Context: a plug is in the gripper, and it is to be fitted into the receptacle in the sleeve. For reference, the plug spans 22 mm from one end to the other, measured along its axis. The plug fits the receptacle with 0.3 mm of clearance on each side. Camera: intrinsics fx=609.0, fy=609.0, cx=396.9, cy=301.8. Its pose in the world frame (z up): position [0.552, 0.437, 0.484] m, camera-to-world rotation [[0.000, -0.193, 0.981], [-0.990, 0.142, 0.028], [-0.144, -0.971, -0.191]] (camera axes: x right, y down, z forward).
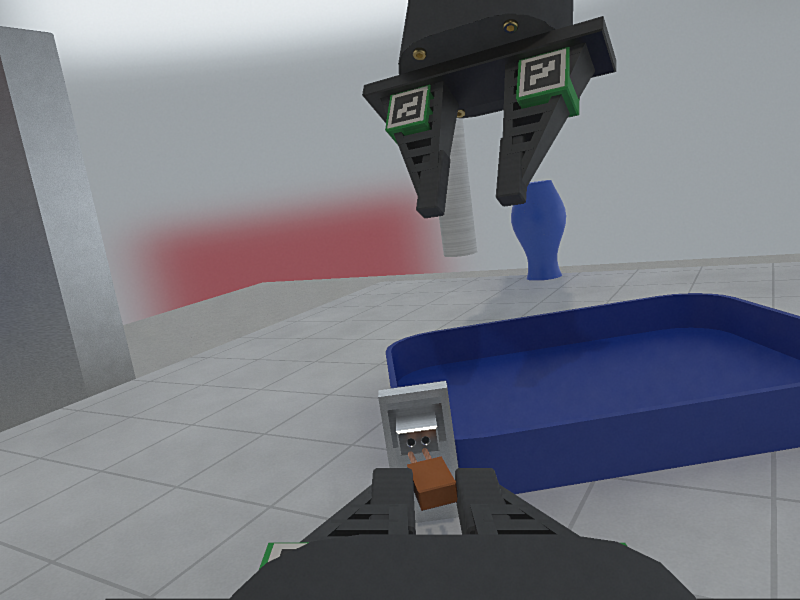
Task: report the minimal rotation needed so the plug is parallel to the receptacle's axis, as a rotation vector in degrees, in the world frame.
[0, 1, -10]
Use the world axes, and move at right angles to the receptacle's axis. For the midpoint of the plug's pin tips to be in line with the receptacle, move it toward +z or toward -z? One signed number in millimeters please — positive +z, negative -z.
2
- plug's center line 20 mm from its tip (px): [437, 493]
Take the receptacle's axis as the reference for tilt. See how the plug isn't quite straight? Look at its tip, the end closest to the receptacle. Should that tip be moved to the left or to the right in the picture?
Right
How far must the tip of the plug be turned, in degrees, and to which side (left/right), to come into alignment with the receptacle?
10 degrees, right
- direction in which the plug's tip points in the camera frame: [-0.17, -0.18, 0.97]
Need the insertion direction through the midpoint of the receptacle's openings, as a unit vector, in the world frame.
[1.00, 0.00, 0.00]
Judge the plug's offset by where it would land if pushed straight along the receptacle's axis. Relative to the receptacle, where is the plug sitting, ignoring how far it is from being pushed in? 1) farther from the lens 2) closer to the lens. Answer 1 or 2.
1
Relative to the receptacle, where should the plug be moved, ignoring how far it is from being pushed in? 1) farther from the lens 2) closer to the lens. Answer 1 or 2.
2
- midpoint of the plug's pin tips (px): [417, 452]
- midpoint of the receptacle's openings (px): [418, 441]
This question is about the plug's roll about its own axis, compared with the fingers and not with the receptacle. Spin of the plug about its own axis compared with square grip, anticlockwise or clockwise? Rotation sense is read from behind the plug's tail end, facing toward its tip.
anticlockwise
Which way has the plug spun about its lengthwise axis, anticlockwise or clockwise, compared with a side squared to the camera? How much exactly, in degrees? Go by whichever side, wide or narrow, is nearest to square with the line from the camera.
clockwise, 14°
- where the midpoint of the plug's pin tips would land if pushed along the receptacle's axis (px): [417, 449]
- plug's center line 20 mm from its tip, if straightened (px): [420, 494]
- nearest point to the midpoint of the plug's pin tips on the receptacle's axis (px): [418, 444]
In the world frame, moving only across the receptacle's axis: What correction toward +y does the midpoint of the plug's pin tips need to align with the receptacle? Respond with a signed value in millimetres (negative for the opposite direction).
-1
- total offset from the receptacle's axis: 2 mm
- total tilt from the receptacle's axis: 10°
